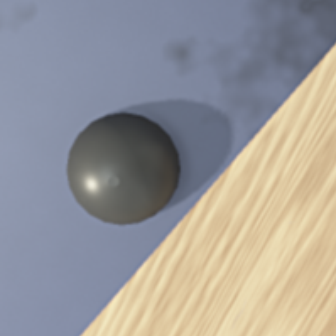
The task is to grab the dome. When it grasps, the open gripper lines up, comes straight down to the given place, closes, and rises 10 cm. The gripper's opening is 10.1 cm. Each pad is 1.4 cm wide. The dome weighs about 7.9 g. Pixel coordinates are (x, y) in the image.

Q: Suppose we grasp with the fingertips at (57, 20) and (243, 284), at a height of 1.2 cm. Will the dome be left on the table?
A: Yes.
